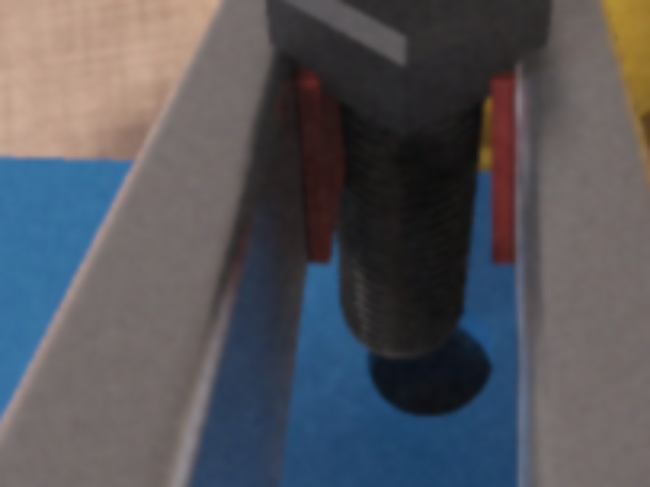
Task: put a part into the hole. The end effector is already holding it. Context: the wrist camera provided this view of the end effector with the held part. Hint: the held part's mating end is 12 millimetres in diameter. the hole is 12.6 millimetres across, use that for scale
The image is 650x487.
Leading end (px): (402, 302)
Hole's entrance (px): (430, 356)
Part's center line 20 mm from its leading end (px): (405, 199)
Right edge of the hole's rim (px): (493, 349)
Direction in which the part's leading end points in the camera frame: [-0.06, 0.61, 0.79]
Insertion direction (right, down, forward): [0.00, 0.63, 0.78]
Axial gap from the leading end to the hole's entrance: 12 mm
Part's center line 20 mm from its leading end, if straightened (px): (391, 194)
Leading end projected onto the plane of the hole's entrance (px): (408, 356)
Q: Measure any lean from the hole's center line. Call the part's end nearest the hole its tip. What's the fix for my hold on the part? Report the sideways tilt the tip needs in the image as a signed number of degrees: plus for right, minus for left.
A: 3.4°
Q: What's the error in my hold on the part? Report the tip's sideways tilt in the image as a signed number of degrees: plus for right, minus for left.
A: -3.4°
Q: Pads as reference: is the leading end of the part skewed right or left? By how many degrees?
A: Left, 3.6°
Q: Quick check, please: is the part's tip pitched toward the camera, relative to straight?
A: No
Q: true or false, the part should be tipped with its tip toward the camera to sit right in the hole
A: true
